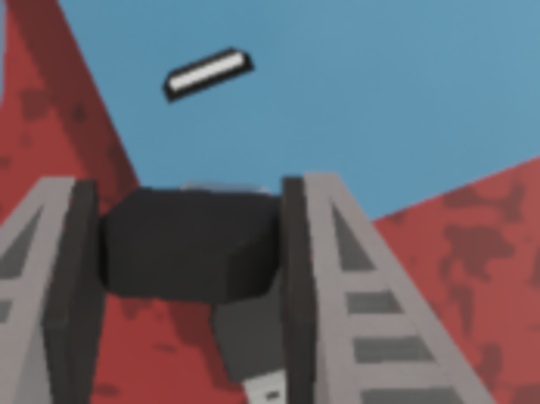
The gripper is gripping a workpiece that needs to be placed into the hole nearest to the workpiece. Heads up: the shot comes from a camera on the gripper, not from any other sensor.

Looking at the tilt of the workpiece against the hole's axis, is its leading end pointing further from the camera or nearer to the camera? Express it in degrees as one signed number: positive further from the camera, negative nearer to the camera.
10
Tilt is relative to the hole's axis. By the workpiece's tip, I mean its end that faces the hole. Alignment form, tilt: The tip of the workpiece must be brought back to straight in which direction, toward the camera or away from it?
The tip must be brought back 10° toward the camera.
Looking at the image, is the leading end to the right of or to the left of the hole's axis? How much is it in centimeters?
Right, 0.36 cm
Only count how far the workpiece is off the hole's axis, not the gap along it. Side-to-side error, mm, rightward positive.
3.6 mm
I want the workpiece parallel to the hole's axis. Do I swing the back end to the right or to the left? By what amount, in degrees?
Right, 12 degrees
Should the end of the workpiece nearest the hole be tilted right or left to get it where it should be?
left
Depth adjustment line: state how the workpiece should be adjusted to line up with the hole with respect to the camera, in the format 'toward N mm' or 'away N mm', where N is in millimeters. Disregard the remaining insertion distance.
toward 8.0 mm
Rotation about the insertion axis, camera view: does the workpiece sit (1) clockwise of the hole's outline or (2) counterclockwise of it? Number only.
1
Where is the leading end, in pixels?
x=224, y=200
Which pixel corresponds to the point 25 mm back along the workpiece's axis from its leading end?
x=170, y=270
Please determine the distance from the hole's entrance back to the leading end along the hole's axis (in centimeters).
2.45 cm
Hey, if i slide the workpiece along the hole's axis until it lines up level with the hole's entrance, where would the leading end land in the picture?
x=227, y=125
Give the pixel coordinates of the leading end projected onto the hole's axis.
x=199, y=138
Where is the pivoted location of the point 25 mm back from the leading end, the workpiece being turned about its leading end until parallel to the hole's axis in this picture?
x=221, y=319
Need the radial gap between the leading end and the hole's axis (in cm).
0.88 cm
